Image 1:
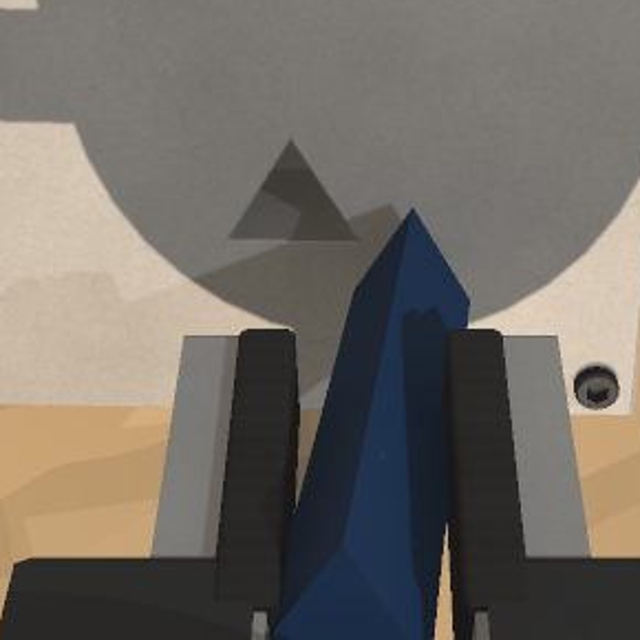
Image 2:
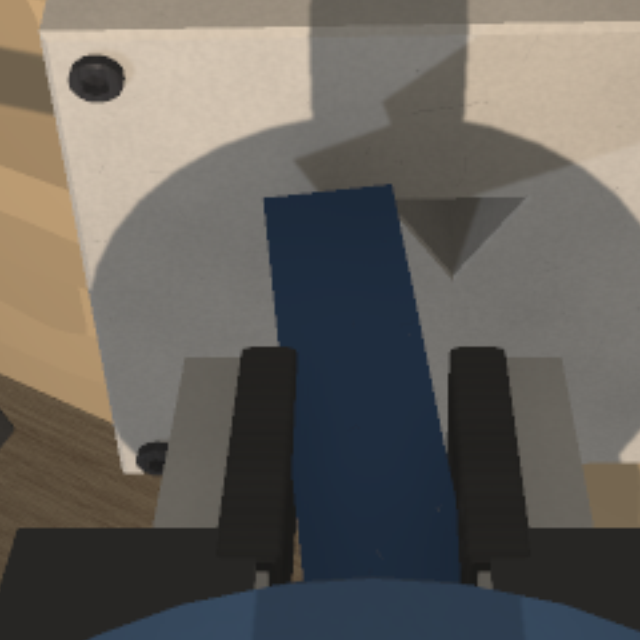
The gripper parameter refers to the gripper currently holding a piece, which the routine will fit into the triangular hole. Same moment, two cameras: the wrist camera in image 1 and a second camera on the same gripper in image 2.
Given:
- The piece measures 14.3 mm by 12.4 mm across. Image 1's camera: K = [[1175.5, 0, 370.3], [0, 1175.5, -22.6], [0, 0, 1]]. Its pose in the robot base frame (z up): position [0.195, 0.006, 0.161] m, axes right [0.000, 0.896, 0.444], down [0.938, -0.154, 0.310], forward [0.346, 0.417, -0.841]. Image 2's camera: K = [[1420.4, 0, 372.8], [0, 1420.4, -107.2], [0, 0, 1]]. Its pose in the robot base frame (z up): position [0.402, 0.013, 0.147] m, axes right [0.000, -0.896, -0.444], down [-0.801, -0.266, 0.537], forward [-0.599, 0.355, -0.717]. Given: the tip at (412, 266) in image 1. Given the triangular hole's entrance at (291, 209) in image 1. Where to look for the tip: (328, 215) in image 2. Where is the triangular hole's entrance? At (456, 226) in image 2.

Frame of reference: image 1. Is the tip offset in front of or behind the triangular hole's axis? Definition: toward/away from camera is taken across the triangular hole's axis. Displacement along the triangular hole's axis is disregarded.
Behind

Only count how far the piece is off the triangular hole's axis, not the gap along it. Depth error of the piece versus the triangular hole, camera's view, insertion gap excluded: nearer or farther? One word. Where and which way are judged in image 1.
farther

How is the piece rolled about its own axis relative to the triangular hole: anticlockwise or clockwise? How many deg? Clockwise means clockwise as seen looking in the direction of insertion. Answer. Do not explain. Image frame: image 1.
0°

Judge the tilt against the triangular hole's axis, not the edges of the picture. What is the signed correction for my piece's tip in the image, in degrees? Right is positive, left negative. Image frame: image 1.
-7°

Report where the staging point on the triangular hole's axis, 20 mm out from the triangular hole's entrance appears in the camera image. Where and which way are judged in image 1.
(275, 308)

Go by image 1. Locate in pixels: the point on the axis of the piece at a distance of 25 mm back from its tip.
(385, 406)

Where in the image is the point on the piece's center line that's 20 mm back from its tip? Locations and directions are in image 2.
(351, 369)

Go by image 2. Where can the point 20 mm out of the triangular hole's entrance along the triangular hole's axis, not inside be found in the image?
(469, 376)

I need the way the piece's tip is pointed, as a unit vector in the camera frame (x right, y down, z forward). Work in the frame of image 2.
[-0.14, -0.60, 0.79]

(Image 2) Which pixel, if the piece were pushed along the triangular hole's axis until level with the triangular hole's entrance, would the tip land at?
(328, 195)

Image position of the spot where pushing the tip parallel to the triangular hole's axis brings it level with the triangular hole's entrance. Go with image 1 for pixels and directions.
(411, 252)

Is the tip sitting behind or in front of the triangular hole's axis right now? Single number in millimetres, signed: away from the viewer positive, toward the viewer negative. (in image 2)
-6.5

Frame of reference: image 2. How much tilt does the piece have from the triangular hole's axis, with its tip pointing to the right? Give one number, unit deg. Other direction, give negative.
-7

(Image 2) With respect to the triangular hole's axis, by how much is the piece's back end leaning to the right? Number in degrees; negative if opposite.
7
